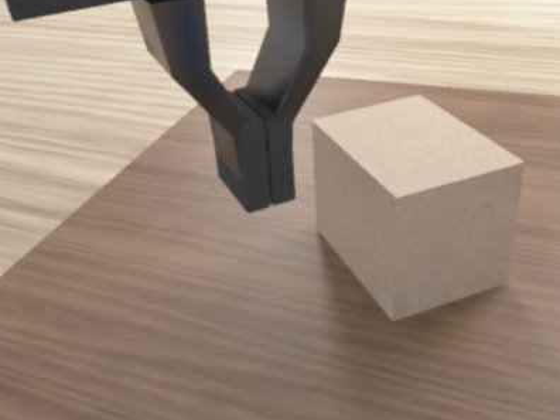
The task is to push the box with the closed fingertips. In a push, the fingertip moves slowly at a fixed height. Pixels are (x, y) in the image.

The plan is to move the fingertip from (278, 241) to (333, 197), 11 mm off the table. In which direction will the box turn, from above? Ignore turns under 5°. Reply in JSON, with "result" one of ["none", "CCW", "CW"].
{"result": "CW"}
